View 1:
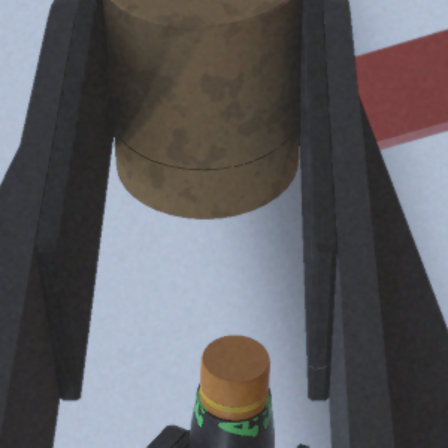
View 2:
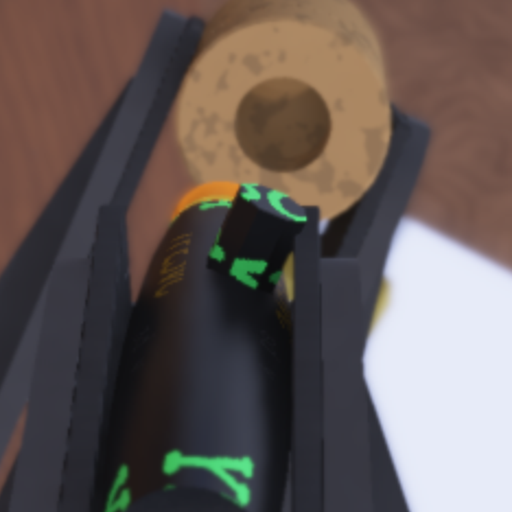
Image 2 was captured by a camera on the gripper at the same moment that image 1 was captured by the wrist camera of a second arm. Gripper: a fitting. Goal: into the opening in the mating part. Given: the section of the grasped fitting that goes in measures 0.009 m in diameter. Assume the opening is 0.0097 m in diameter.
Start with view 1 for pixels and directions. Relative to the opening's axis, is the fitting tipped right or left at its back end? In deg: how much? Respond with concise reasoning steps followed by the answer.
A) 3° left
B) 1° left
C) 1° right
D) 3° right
Leading end at x=235, y=358
10 mm back along its center line: x=233, y=414
If it were straight, that would be at x=236, y=410
The difference has a component of 3.7 px left
At about 7.58 px/mm, that's 3.7 / 7.58 = 0.5 mm
Its back end leans asin(0.5 / 10) = 3° that way, so its leading end points right
So: A
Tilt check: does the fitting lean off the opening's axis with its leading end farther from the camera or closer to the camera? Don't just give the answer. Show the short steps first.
Leading end at x=235, y=358
10 mm back along its center line: x=233, y=414
If it were straight, that would be at x=236, y=410
The difference has a component of 3.7 px closer to the camera
At about 5.96 px/mm, that's 3.7 / 5.96 = 0.6 mm
Its back end leans asin(0.6 / 10) = 3° that way, so its leading end points farther from the camera
So: farther
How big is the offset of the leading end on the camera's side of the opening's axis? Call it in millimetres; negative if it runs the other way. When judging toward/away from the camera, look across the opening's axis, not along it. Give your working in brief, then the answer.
View 1: leading end at x=235, y=358, opening at x=207, y=161
View 2: leading end at x=221, y=229, opening at x=282, y=125
Let g be the gap along the axis, d the offset away from view 1's camera, and s the offset to the right in view 1
s ≈ 2.9 mm
In view 1 it looks 25.2 mm out along the axis: 0.78 g - 0.63 d + 0.01 s = 25.2
In view 2 it looks 9.4 mm out along the axis: 0.22 g - 0.92 d - 0.33 s = 9.4
Solving: g = 28.7 mm, d = -4.4 mm
So: 4.4
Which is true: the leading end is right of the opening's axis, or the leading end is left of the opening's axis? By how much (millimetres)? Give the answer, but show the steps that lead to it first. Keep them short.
Leading end at x=235, y=358, opening at x=207, y=161
Gap along the axis ≈ 28.6 mm
Pushed straight in, it lands at x=233, y=185
Its miss has a component of 24.7 px right
Scale that way ≈ 8.54 px/mm
Offset = 24.7 / 8.54 = 2.9 mm
So: right, 2.9 mm
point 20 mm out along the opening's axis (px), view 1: x=211, y=284
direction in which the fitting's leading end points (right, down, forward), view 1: [0.05, -0.86, -0.50]
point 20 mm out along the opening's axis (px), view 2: x=277, y=173
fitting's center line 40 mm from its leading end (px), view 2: x=200, y=432
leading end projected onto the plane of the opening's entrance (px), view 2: x=237, y=152
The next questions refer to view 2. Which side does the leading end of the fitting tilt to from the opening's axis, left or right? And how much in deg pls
left, 1°
